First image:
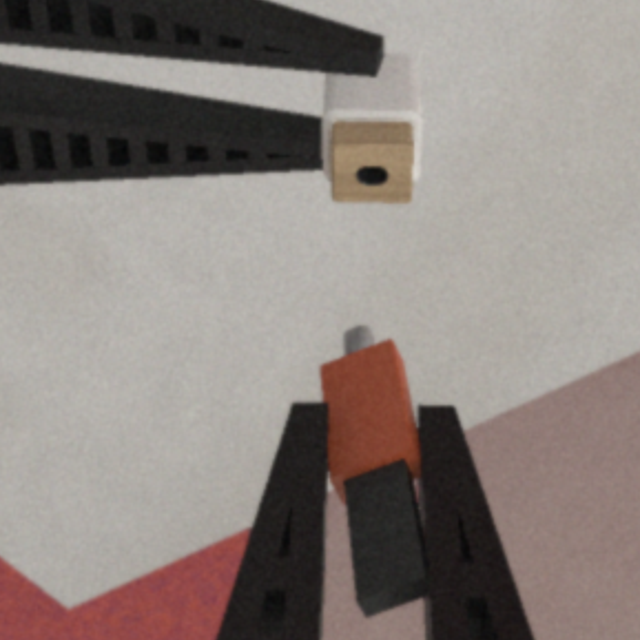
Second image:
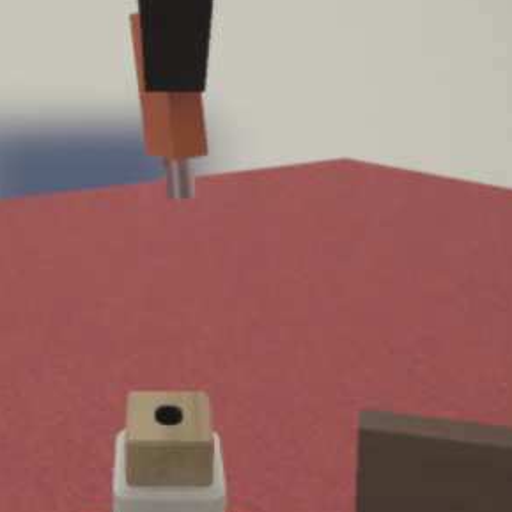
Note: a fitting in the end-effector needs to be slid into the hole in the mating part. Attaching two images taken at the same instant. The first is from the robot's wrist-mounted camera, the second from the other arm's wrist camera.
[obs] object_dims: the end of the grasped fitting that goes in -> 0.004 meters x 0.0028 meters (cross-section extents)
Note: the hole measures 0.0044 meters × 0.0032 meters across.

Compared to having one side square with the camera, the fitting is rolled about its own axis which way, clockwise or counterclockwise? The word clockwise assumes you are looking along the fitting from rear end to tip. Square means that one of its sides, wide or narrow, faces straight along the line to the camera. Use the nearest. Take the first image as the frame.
counterclockwise
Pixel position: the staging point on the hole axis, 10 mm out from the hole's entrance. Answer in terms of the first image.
(372, 221)
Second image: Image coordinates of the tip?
(181, 197)
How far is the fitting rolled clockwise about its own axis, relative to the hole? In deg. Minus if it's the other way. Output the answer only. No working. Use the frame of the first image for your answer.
-22
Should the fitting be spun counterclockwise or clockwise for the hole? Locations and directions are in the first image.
Clockwise
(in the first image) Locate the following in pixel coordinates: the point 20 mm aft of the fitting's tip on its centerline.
(376, 466)
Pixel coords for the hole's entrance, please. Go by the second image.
(168, 414)
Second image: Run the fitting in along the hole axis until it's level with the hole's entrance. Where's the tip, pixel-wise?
(179, 423)
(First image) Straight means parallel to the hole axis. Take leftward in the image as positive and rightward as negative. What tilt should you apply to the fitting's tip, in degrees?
-6°
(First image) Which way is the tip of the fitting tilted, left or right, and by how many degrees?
Left, 6 degrees
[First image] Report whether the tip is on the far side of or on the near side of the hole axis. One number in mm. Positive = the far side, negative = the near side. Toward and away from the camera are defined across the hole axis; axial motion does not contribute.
+1.3
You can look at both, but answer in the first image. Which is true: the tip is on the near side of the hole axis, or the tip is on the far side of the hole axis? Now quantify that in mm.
1.3 mm to the far side
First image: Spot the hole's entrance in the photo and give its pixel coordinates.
(372, 175)
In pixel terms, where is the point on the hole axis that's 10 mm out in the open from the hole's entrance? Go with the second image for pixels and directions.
(168, 342)
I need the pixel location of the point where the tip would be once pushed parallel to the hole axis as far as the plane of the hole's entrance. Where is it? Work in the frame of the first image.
(358, 182)
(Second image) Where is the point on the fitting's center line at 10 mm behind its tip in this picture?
(171, 110)
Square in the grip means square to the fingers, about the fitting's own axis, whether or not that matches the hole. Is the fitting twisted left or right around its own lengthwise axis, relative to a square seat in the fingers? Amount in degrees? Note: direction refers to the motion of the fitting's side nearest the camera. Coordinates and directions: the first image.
23 degrees left
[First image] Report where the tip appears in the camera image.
(357, 335)
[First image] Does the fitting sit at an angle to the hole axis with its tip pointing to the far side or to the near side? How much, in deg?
7 degrees to the far side
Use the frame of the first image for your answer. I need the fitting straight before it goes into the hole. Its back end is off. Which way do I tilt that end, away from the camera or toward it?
Away from the camera.
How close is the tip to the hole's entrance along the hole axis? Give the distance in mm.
29.2 mm
